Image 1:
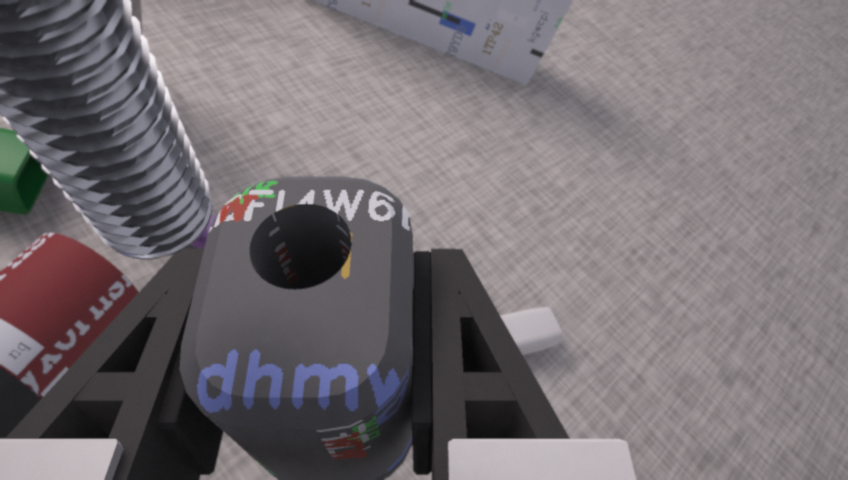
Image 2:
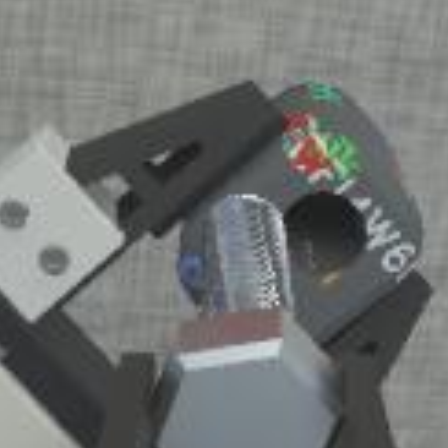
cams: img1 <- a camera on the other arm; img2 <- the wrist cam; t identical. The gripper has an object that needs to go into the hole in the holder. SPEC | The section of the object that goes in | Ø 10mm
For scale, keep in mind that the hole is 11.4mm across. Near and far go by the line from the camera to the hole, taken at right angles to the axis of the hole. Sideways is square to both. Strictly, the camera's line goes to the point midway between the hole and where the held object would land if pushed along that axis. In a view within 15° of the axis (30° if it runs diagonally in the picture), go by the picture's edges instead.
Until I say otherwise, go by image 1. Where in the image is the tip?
(157, 213)
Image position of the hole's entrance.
(300, 244)
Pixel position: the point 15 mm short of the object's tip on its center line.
(85, 93)
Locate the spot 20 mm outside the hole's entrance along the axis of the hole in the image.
(258, 115)
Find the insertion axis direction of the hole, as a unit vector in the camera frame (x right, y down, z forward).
[0.00, 0.54, 0.84]
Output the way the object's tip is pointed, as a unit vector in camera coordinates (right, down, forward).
[-0.08, 0.49, 0.87]
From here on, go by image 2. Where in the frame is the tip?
(244, 231)
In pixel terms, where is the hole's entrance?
(322, 233)
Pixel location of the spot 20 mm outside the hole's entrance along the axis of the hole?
(333, 290)
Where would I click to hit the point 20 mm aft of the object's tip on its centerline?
(245, 310)
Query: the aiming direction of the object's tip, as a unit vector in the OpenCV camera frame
[0.01, -0.29, 0.96]
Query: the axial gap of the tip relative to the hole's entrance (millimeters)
12.7 mm
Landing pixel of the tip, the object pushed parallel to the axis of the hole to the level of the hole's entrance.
(244, 199)
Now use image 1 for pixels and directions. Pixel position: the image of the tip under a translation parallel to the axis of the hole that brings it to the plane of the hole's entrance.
(203, 281)
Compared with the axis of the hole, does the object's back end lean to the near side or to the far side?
Near side
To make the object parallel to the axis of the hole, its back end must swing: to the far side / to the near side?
Far side
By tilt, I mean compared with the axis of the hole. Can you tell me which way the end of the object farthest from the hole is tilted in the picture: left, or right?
Right
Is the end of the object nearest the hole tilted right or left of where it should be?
left
